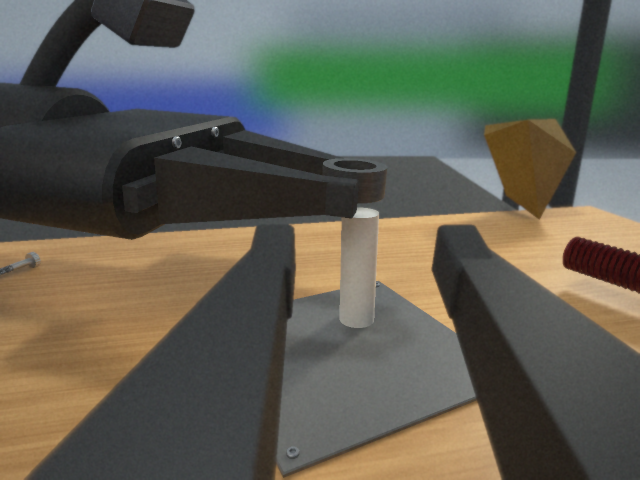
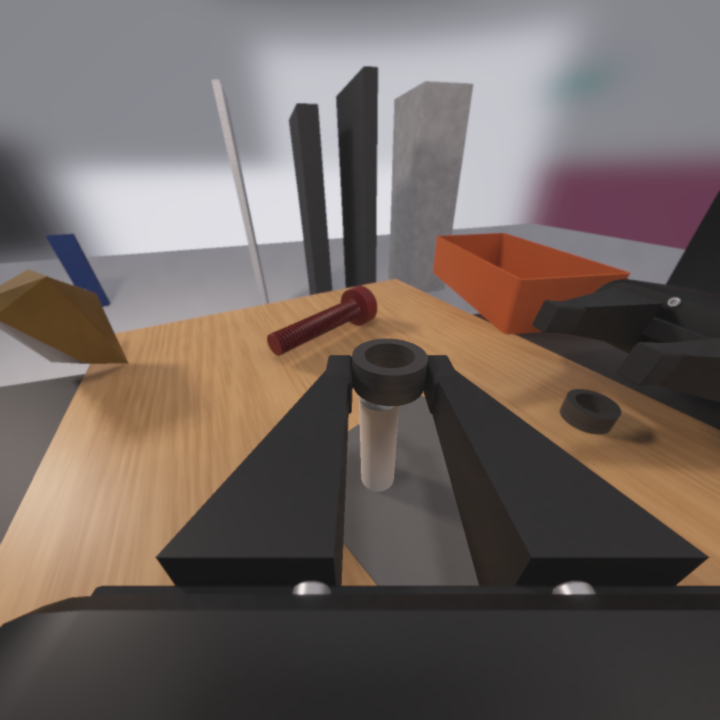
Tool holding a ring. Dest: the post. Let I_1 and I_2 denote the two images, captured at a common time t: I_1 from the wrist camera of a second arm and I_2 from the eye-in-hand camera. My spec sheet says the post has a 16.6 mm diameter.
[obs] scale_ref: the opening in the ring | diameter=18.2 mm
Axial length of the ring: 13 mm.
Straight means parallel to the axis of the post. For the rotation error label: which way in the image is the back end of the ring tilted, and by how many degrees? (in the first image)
Right, 2.6°
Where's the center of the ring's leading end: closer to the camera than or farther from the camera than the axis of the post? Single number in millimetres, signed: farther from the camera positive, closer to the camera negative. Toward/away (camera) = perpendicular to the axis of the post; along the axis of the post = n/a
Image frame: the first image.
-2.5
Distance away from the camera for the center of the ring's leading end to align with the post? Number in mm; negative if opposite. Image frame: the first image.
+2.5
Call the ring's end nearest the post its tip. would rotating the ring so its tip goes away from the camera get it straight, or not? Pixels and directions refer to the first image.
no
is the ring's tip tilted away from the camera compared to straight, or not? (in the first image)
yes
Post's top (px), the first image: (360, 212)
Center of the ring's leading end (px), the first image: (352, 194)
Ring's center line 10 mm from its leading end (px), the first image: (354, 171)
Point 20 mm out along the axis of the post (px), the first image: (361, 167)
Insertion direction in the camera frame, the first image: [0.00, 0.95, 0.32]
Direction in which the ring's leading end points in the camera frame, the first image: [-0.05, 0.93, 0.35]
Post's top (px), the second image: (379, 396)
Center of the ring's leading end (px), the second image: (387, 384)
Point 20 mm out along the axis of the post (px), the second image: (379, 355)
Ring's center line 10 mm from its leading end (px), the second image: (389, 361)
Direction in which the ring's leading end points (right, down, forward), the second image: [0.00, 0.86, 0.50]
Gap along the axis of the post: 8.8 mm
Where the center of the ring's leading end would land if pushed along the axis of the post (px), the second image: (387, 401)
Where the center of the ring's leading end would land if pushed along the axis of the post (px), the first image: (352, 213)
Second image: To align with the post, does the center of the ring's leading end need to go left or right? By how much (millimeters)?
Left, 3.3 mm
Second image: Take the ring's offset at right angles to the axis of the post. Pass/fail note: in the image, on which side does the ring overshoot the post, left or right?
Right
